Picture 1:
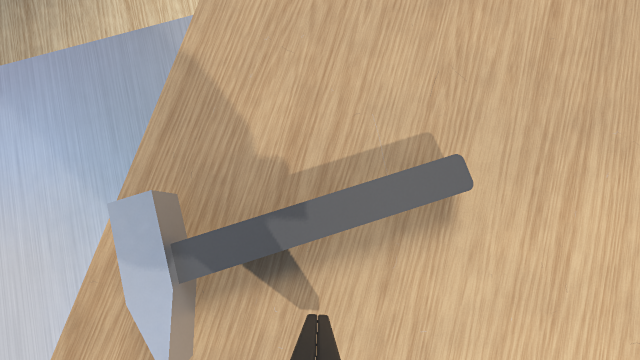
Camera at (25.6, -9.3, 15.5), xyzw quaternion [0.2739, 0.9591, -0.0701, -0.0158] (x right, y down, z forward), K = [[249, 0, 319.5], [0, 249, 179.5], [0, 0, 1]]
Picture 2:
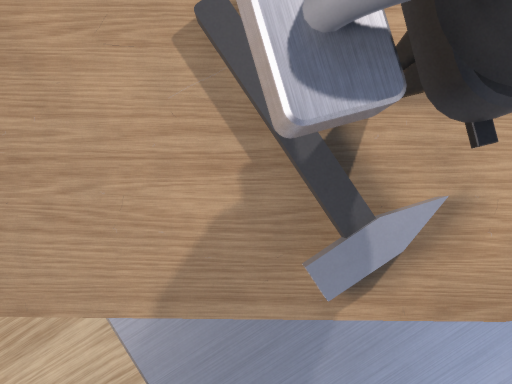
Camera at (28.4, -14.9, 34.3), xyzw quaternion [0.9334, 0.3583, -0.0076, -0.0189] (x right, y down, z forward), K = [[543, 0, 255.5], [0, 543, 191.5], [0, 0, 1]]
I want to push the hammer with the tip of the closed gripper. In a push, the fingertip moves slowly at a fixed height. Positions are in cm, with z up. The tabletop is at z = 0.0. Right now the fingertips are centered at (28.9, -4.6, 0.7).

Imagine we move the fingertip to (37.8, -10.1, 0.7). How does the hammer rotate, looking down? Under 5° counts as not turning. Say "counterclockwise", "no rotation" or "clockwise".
clockwise

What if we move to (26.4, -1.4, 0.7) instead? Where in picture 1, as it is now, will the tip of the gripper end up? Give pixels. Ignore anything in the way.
(386, 349)
